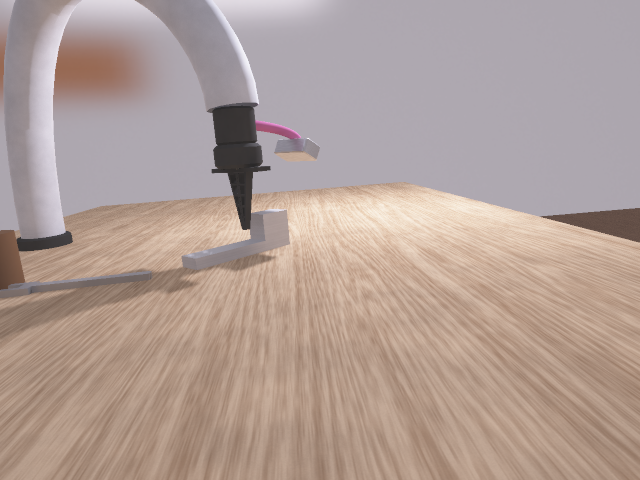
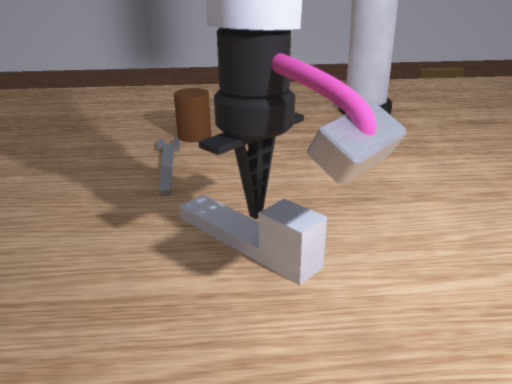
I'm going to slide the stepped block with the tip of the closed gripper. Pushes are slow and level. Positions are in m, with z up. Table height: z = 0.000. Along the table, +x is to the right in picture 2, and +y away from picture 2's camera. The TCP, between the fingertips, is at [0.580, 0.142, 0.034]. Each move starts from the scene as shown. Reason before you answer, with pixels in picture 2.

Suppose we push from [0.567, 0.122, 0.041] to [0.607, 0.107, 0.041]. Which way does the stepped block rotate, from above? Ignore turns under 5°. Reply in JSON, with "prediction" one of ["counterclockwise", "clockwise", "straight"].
Center of mass: [263, 233]
Path: [240, 221] to [287, 230]
Looking along the push, its line passes 0.020 m right of the center of mass.
Pushing on the right turns it counterclockwise.
Answer: {"prediction": "counterclockwise"}

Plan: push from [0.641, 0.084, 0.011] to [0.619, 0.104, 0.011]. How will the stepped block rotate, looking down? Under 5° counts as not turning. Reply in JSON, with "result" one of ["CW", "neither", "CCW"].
Center of mass: [263, 233]
Path: [328, 275] to [300, 261]
Looking along the push, its line passes 0.001 m left of the center of mass.
That leaves almost no lever to turn it.
Answer: {"result": "neither"}

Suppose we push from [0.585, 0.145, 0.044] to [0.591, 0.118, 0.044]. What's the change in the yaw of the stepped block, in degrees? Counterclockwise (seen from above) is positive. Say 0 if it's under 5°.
Center of mass: [263, 233]
Path: [260, 205] to [267, 220]
Looking along the push, its line passes 0.001 m right of the center of mass.
That leaves almost no lever to turn it.
Answer: 0
